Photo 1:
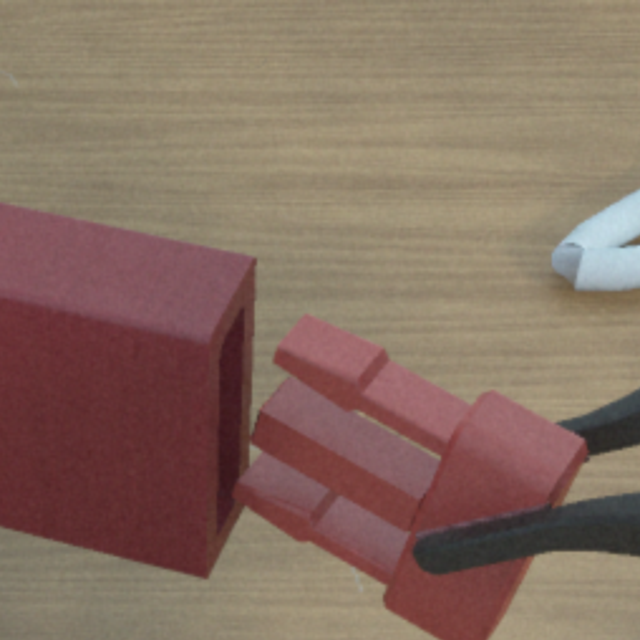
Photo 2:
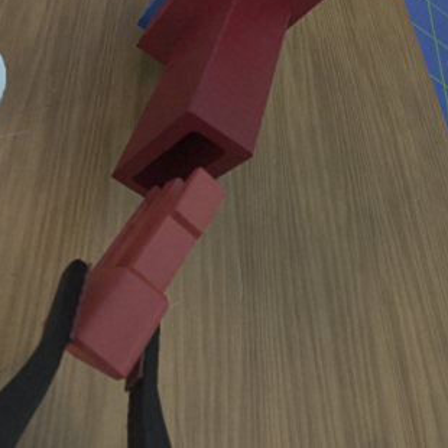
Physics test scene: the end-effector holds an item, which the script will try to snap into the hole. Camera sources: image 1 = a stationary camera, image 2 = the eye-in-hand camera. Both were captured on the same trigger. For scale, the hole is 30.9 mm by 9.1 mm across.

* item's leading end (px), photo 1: (267, 408)
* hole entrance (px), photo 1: (230, 425)
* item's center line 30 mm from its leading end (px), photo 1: (472, 524)
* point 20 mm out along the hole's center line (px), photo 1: (382, 461)
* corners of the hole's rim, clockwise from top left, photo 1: (245, 300), (239, 495), (216, 540), (220, 346)
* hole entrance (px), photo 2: (174, 166)
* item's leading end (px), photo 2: (186, 189)
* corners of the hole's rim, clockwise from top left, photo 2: (129, 179), (193, 128), (228, 152), (159, 197)
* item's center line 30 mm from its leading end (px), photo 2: (103, 310)
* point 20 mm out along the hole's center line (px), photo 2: (143, 246)
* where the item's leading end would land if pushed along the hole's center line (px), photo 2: (190, 177)
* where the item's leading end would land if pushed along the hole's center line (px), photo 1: (241, 402)
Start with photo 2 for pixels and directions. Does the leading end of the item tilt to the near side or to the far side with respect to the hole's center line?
near side
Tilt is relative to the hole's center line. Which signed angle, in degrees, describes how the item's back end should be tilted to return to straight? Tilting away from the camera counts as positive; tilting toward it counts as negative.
-8°
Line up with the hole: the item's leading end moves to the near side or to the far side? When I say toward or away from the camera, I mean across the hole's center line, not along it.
near side
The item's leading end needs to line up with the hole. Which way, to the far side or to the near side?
near side
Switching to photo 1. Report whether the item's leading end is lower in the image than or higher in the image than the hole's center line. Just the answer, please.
higher
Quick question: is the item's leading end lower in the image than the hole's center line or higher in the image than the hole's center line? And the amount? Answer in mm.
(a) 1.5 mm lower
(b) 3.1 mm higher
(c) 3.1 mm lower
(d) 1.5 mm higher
b
